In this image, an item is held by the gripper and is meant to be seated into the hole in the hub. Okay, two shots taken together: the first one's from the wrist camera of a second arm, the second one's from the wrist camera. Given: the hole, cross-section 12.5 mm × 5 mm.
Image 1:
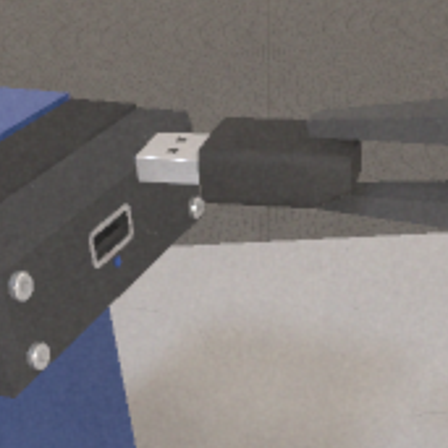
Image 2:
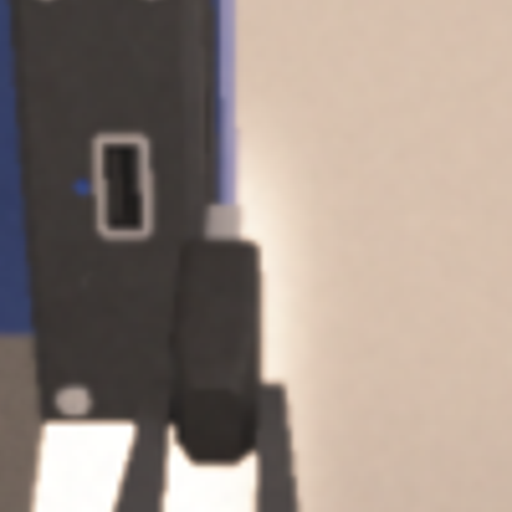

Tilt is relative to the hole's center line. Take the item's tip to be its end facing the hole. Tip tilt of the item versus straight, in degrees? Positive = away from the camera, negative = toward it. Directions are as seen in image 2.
-8°
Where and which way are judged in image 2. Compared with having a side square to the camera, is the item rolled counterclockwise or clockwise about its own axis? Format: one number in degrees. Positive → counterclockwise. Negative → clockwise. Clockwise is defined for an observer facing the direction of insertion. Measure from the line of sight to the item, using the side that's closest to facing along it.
5
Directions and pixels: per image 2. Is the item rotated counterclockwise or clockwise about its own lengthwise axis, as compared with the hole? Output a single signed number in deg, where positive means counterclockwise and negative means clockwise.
0
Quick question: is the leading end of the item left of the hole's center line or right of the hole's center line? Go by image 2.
Right
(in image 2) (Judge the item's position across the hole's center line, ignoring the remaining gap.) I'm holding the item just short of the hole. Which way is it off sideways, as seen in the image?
Right.
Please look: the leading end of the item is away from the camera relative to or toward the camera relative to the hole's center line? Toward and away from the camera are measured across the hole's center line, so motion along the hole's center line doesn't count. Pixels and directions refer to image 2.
Away
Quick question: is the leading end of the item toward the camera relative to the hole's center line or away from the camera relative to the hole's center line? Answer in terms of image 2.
Away
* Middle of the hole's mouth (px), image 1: (111, 235)
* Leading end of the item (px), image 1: (147, 156)
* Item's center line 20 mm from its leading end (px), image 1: (258, 161)
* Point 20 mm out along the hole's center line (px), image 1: (211, 249)
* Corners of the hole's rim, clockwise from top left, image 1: (92, 237), (126, 209), (130, 233), (96, 263)
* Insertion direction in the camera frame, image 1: [-0.93, -0.18, 0.31]
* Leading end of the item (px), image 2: (226, 243)
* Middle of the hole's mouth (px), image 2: (122, 186)
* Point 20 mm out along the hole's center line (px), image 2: (105, 252)
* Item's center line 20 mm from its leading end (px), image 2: (219, 337)
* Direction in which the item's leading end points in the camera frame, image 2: [0.00, -0.47, 0.88]
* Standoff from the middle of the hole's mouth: 7.0 mm
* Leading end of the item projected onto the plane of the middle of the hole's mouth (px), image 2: (229, 221)
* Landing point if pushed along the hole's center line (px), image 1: (112, 152)
